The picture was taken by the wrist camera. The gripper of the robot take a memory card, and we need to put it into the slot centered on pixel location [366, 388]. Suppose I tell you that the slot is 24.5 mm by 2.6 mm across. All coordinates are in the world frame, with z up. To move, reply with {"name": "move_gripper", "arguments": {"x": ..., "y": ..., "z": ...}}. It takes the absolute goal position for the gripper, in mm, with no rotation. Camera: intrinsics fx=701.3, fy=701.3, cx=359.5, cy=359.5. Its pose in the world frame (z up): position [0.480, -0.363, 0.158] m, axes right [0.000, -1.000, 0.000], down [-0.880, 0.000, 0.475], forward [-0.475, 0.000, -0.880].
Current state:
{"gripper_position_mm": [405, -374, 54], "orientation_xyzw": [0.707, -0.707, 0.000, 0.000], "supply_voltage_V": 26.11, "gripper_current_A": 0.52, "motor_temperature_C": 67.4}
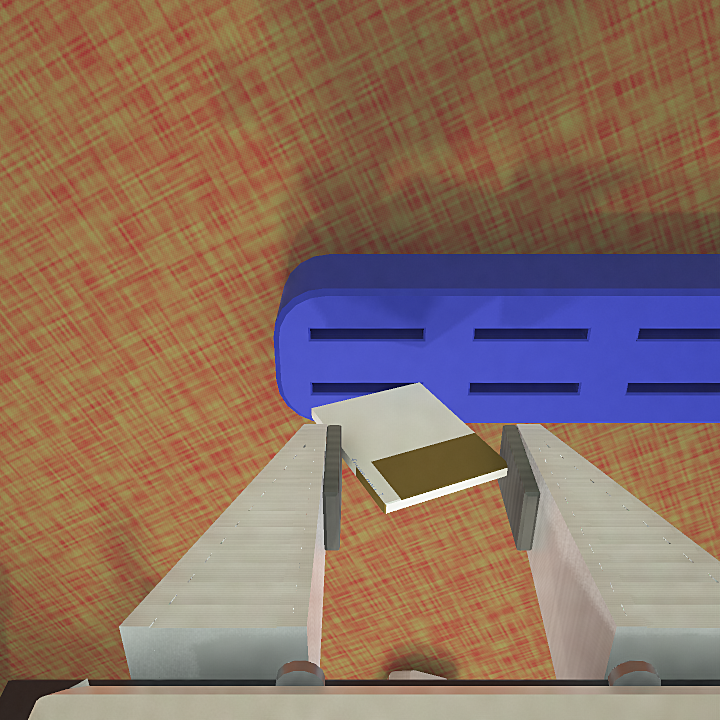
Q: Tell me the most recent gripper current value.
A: 0.52 A
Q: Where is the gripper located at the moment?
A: [405, -374, 54]
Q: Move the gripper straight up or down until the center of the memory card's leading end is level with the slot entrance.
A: {"name": "move_gripper", "arguments": {"x": 405, "y": -374, "z": 39}}
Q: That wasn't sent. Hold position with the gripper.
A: {"name": "move_gripper", "arguments": {"x": 405, "y": -374, "z": 54}}
